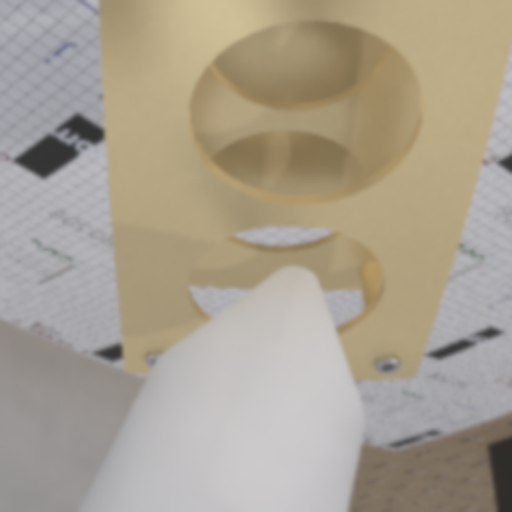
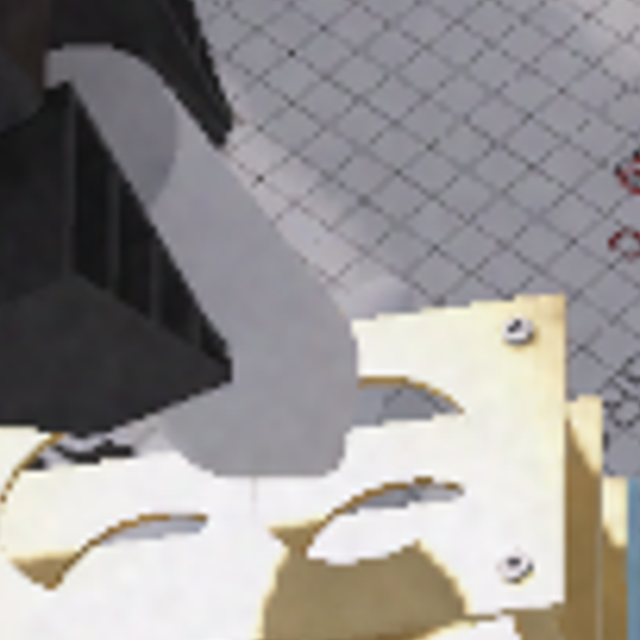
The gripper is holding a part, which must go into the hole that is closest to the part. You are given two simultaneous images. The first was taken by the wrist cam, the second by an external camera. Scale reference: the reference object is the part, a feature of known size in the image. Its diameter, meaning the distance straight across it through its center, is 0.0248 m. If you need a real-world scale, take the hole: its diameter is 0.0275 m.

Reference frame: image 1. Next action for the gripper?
Swing the part's back end 14° to the right and 6° further from the camera, pivoting on its leading end. Shift the part 1 mm to the left and 4 mm further from the camera. Then guide it straight in.
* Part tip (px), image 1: x=295, y=282
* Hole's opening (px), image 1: x=286, y=290
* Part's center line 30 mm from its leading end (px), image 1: x=236, y=459
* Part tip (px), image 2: x=320, y=454
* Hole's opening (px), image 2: x=362, y=466
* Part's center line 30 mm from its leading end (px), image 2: x=234, y=352
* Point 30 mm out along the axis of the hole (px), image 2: x=299, y=305
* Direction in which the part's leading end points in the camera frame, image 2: [0.25, 0.42, 0.87]
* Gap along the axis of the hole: 2 mm
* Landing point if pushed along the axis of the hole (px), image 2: x=325, y=466
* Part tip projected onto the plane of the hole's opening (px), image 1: x=295, y=270
